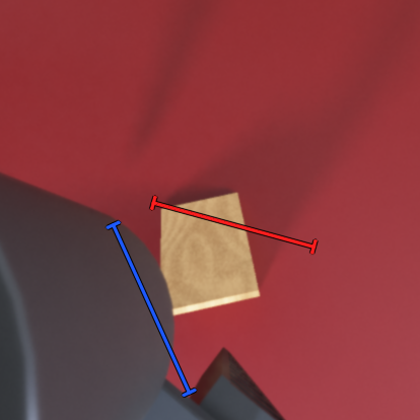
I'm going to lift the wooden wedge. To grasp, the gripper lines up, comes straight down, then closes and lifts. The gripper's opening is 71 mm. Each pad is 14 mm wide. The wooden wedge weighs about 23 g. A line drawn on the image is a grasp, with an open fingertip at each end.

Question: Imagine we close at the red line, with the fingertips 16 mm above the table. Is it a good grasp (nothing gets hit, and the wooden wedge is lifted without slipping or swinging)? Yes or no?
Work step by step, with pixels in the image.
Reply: Open fingertips: [153, 202] and [313, 246]
Way in: clear.
The fingers overlap it by 9 mm from their tips.
They meet a corner or a slope.
That's too steep for friction to hold.
Answer: No
